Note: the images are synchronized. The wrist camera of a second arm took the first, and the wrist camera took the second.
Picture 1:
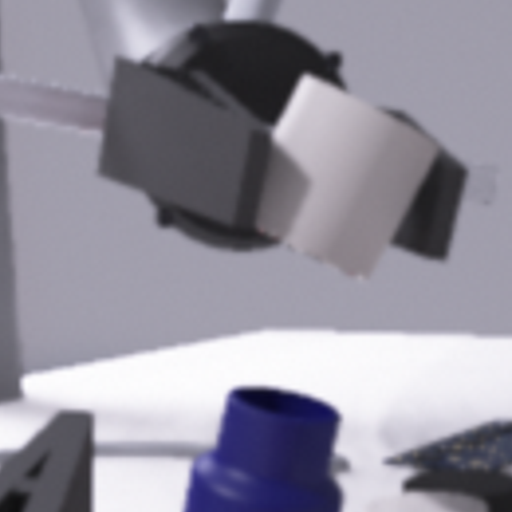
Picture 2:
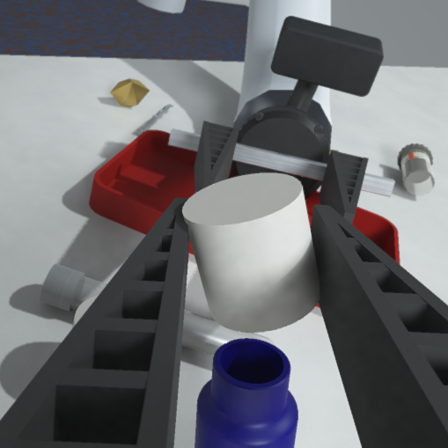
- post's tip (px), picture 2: x=251, y=361
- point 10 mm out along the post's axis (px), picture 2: x=254, y=330
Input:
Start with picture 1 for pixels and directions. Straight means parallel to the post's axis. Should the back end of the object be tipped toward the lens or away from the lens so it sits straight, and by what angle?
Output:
Toward the lens, 4°
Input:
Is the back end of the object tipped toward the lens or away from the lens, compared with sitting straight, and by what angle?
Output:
Away from the lens, 4°
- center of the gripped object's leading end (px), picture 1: x=302, y=246
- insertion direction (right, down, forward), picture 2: [-0.05, 0.94, 0.35]
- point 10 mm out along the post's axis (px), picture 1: x=296, y=348
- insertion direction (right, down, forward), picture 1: [-0.19, 0.95, 0.26]
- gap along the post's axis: 26.2 mm
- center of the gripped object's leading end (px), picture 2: x=264, y=297
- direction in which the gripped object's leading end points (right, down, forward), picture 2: [0.23, 0.91, 0.34]
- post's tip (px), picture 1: x=284, y=402
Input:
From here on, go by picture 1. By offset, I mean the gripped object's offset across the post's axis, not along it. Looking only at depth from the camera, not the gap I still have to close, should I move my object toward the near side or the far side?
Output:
Toward the near side.
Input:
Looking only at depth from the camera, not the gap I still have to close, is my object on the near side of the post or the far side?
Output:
It's on the far side.
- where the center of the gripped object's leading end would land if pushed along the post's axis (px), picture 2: x=255, y=386
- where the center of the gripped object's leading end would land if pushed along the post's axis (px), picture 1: x=273, y=386
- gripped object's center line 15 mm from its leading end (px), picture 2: x=251, y=241
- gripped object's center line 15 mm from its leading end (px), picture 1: x=341, y=170
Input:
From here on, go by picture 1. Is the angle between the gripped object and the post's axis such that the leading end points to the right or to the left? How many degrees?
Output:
left, 16°
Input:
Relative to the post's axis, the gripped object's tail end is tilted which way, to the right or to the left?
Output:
right
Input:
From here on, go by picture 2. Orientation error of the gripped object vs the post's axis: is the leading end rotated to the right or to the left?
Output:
right
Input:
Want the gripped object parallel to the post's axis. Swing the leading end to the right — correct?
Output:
no
